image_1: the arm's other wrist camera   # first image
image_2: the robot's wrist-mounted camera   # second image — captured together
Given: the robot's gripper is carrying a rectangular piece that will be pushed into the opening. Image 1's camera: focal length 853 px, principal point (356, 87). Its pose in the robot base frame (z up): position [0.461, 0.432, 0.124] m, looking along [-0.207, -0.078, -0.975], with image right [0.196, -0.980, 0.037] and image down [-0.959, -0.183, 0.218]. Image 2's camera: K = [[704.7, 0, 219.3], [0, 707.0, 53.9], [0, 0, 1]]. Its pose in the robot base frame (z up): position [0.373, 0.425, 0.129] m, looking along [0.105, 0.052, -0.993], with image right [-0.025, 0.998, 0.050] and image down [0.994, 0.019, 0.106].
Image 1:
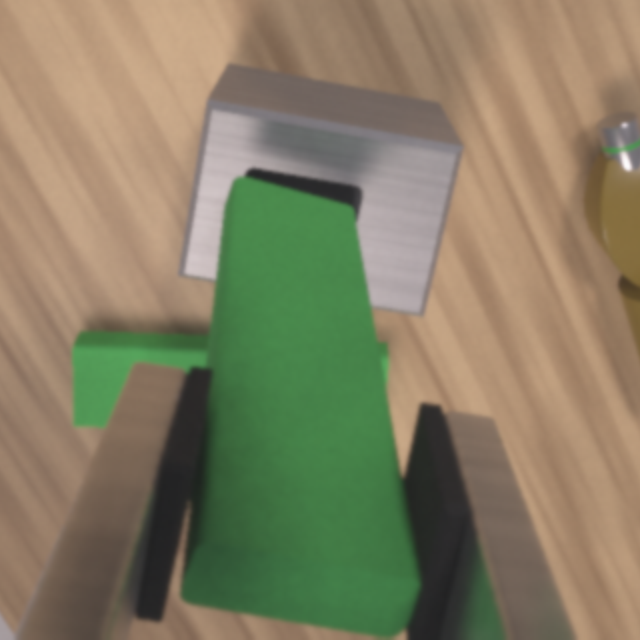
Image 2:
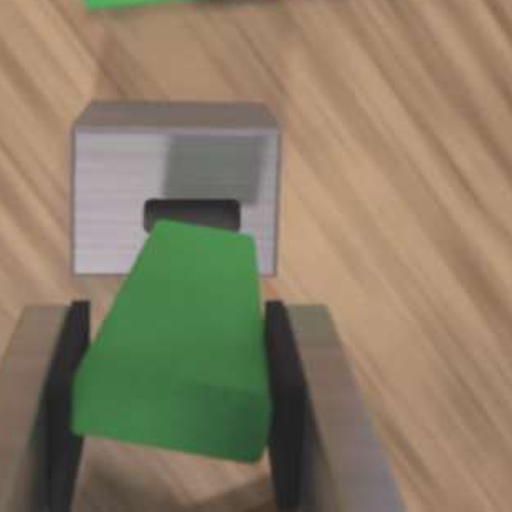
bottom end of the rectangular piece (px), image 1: (289, 210)
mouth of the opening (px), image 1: (301, 197)
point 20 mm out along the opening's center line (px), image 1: (297, 251)
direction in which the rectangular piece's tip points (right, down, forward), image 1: [-0.09, -0.35, 0.93]
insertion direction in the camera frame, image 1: [-0.04, -0.22, 0.98]
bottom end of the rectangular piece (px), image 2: (202, 245)
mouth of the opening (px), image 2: (192, 216)
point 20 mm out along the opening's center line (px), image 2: (193, 259)
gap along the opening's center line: 10 mm
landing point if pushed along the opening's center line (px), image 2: (201, 224)
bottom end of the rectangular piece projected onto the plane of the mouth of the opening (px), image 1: (292, 186)
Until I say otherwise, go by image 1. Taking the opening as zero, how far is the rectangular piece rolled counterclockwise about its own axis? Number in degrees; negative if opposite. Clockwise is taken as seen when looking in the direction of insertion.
-8
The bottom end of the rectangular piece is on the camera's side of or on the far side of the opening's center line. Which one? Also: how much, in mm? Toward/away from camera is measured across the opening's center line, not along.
camera's side, 2 mm
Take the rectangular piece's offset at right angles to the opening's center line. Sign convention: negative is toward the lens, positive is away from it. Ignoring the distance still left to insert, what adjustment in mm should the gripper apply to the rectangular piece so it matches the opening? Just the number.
2
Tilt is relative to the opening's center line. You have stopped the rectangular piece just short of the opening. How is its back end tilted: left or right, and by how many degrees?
Right, 4°
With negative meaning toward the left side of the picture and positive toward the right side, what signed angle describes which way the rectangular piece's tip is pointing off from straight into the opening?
-4°
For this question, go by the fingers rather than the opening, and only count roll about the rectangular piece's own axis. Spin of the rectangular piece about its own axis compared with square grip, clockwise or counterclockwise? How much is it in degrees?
clockwise, 8°
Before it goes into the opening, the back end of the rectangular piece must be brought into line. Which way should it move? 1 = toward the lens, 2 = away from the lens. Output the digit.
1
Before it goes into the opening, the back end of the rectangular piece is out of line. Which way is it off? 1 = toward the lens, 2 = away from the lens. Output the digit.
2
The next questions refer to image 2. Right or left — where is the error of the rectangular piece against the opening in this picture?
Right
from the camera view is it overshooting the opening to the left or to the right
to the right
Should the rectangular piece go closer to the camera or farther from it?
Closer
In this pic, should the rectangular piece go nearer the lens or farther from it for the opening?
Nearer
